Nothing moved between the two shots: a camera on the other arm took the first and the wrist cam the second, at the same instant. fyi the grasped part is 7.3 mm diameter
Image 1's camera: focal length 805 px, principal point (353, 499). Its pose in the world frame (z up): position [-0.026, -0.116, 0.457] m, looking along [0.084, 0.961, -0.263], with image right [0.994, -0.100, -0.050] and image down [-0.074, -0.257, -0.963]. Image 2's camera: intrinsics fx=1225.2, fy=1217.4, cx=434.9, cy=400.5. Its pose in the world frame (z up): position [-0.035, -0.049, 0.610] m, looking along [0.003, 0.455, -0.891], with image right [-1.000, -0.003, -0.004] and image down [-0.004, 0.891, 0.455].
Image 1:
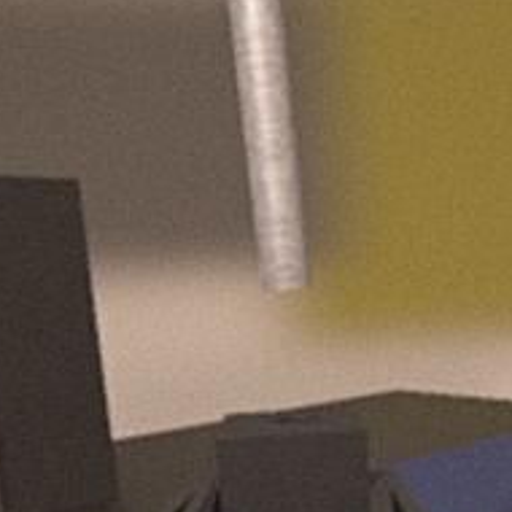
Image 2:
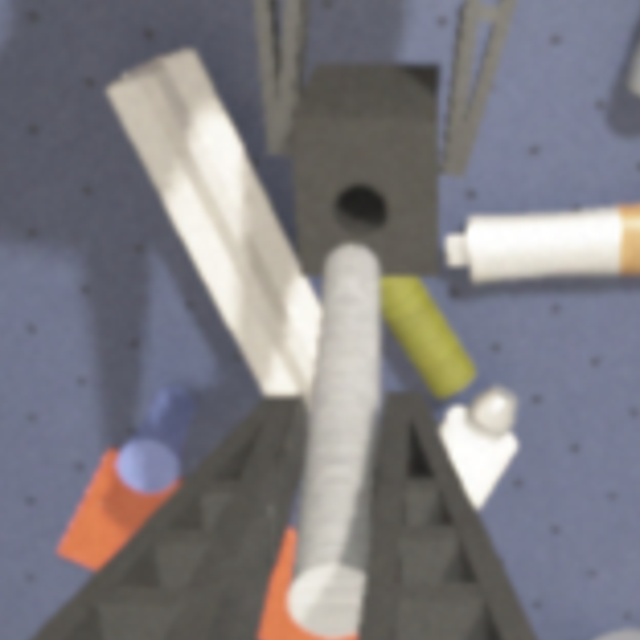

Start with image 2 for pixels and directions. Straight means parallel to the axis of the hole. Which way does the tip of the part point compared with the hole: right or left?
Left
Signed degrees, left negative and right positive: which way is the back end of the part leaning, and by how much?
+3°
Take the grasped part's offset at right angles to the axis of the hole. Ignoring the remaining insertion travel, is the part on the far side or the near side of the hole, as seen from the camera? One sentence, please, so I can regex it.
It is on the far side.
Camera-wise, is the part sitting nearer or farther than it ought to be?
farther
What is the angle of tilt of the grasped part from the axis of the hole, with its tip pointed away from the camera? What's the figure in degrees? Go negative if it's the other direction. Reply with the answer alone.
1
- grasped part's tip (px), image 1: (287, 288)
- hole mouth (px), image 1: (296, 418)
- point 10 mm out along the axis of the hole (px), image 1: (292, 353)
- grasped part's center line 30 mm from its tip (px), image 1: (263, 70)
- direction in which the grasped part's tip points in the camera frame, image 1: [0.09, 0.96, 0.26]
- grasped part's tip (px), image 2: (351, 271)
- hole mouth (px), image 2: (360, 212)
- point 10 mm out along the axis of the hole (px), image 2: (355, 235)
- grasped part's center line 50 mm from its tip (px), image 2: (341, 457)
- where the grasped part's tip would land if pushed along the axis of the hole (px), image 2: (360, 222)
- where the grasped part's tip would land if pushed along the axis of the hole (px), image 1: (296, 416)
